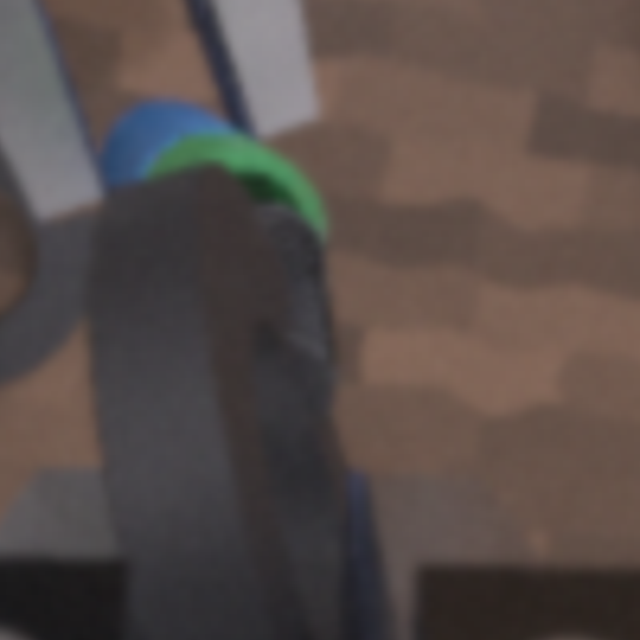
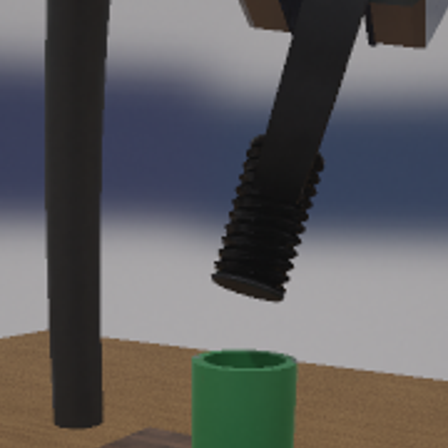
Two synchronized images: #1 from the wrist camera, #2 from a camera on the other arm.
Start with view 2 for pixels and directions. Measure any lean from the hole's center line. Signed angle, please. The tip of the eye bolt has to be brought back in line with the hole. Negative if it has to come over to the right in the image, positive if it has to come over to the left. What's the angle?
-15°

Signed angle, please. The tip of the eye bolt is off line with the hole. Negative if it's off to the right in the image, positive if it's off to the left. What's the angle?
15°

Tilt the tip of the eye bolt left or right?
Right

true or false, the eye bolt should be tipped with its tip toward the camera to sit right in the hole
false

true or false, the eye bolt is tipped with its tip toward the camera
true

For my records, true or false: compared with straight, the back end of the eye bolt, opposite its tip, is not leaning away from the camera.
False
